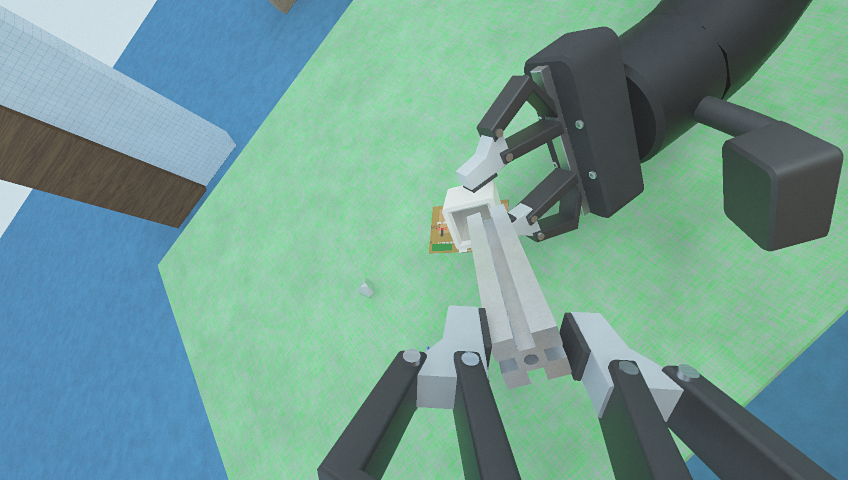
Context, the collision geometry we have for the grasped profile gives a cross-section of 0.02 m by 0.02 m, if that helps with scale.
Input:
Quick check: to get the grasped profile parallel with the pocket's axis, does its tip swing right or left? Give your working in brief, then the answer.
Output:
Tip at (490, 226)
50 mm back along its center line: (506, 278)
If it were straight, that would be at (488, 292)
The difference has a component of 16.7 px right
At about 2.47 px/mm, that's 16.7 / 2.47 = 6.8 mm
Its rear end leans asin(6.8 / 50) = 8° that way, so its tip points left
=> Right
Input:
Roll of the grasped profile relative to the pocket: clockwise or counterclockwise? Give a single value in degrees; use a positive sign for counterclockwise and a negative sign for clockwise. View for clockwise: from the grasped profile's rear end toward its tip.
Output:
+3
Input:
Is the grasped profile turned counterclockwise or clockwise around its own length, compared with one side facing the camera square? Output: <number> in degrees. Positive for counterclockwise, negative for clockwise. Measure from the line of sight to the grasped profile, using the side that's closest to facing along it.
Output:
+3
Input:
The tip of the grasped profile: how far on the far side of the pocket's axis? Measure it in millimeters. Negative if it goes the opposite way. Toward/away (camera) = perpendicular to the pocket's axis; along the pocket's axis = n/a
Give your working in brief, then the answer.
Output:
Tip at (490, 226), pocket at (473, 225)
Gap along the axis ≈ 5.6 mm
Pushed straight in, it lands at (490, 220)
Its miss has a component of 5.8 px closer to the camera
Scale that way ≈ 1.52 px/mm
Offset = 5.8 / 1.52 = 3.8 mm
=> -3.8
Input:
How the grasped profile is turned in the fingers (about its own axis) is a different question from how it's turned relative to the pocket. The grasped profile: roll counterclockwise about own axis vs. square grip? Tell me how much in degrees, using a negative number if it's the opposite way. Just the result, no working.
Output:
+25
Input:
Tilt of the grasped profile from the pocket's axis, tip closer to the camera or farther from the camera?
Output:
Farther
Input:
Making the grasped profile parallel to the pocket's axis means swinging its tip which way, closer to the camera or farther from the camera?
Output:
Closer
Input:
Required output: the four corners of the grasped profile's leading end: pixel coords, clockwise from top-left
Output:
(466, 216), (503, 203), (514, 235), (478, 247)
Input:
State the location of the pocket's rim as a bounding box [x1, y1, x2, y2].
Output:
[450, 206, 496, 243]
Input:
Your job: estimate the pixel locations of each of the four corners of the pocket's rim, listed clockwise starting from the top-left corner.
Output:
(450, 214), (487, 206), (496, 236), (461, 243)
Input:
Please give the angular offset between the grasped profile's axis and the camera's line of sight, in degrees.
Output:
26
